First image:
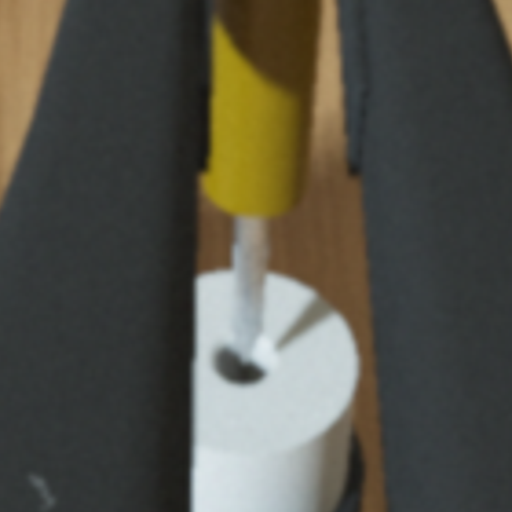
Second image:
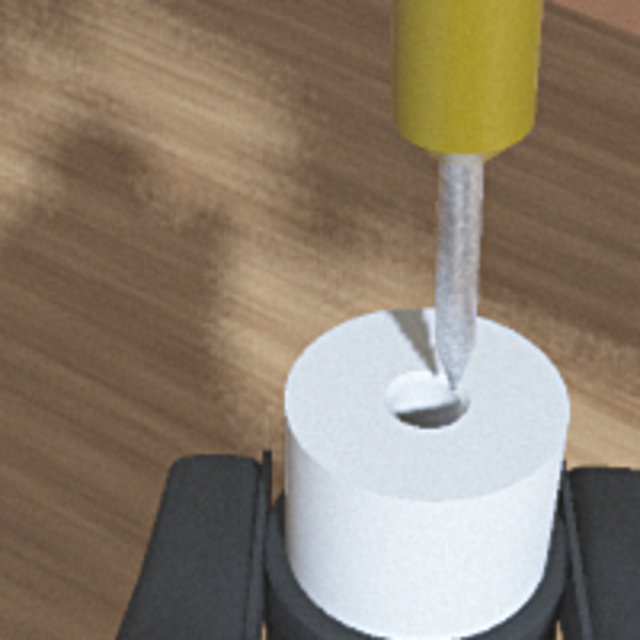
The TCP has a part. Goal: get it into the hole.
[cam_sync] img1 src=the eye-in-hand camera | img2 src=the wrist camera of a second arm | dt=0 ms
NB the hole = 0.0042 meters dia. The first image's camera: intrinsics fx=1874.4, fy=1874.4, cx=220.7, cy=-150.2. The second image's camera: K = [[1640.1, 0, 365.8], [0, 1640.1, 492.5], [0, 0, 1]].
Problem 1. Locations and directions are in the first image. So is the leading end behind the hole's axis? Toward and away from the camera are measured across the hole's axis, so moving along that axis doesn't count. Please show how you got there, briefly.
The first image: leading end at [244, 362], hole at [243, 358]
The second image: leading end at [453, 388], hole at [427, 399]
Let g be the gap along the axis, d the offset away from the first image's camera, and s the offset to the right in the first image
s ≈ 0.1 mm
In the first image it looks -0.3 mm out along the axis: 0.62 g + 0.78 d = -0.3
In the second image it looks 1.5 mm across the axis (right is positive): -0.86 d + 0.51 s = 1.5
Solving: g = 1.6 mm, d = -1.7 mm
So: no

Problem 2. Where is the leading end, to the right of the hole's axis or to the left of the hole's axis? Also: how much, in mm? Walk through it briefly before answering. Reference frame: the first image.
Leading end at [244, 362], hole at [243, 358]
Gap along the axis ≈ 1.6 mm
Pushed straight in, it lands at [244, 376]
Its miss has a component of 1.5 px to the right
Scale that way ≈ 13.57 px/mm
Offset = 1.5 / 13.57 = 0.1 mm
So: right, 0.1 mm

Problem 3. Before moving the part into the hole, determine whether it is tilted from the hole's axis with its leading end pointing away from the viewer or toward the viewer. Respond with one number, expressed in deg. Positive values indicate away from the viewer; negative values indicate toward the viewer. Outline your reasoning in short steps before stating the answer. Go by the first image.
Leading end at [244, 362]
30 mm back along its center line: [263, 41]
If it were straight, that would be at [259, 57]
The difference has a component of 16.9 px away from the viewer
At about 10.61 px/mm, that's 16.9 / 10.61 = 1.6 mm
Its tail end leans asin(1.6 / 30) = 3° that way, so its leading end points toward the viewer
So: -3

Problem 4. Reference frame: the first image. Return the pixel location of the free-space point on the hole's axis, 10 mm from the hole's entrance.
[247, 267]

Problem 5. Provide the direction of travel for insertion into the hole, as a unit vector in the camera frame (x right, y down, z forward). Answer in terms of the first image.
[-0.02, 0.81, 0.59]

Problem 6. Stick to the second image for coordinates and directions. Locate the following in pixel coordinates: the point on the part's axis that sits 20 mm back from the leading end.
[464, 79]

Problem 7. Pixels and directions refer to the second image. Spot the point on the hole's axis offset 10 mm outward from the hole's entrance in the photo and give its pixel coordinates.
[437, 264]

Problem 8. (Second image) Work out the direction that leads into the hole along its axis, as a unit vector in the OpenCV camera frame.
[-0.03, 0.70, 0.72]

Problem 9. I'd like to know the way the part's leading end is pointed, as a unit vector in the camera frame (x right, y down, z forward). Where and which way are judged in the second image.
[0.01, 0.72, 0.69]

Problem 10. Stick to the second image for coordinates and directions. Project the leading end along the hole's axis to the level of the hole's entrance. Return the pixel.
[451, 409]

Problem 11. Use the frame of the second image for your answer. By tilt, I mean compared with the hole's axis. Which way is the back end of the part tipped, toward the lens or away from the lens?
Away from the lens

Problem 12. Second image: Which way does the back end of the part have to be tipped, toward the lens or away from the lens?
Toward the lens

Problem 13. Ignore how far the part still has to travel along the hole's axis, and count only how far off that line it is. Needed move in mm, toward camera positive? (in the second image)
-0.7 mm
